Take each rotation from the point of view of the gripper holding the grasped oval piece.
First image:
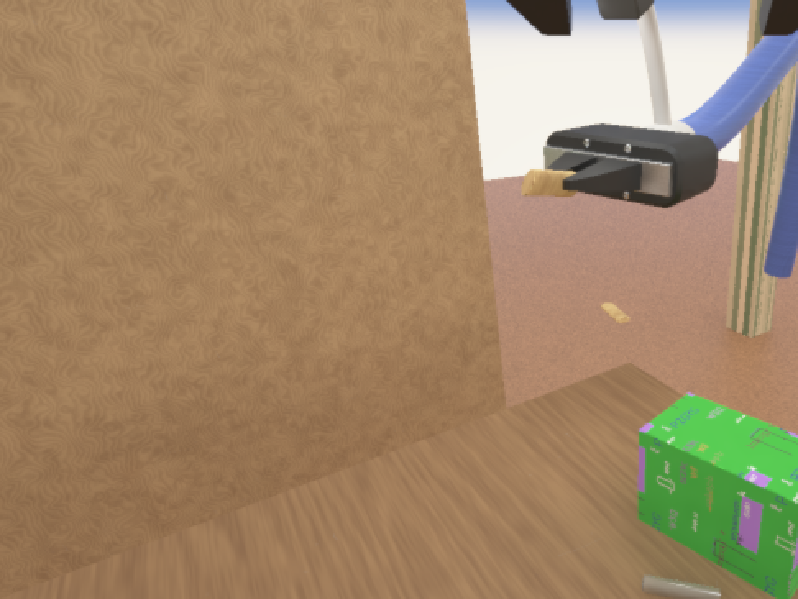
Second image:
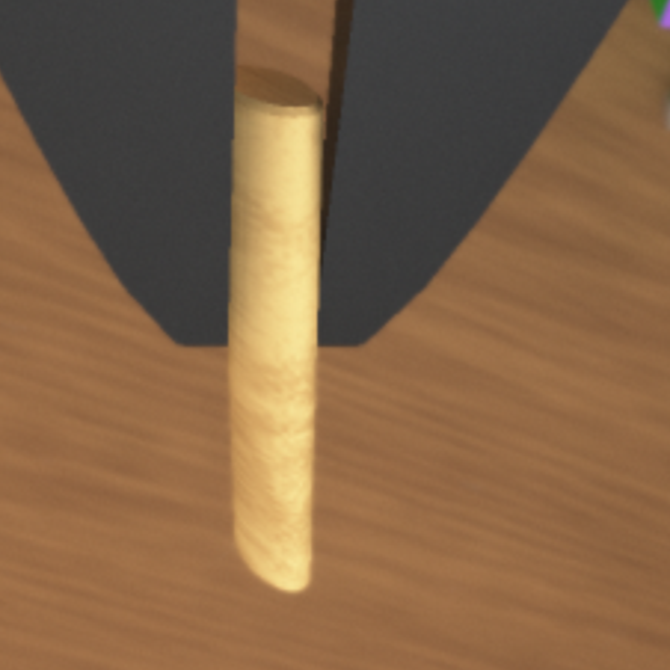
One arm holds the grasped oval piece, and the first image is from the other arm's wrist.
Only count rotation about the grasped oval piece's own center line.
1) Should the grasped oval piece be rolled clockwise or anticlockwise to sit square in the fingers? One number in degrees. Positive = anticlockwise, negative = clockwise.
-21.4
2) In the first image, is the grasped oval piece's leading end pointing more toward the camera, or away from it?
Toward
